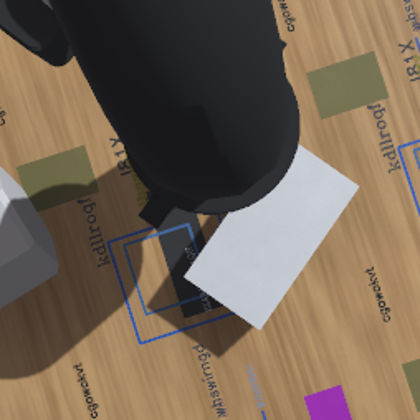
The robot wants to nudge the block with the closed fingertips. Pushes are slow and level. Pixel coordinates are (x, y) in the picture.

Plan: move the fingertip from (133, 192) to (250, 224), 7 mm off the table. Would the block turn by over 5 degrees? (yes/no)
no

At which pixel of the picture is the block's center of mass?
(270, 230)
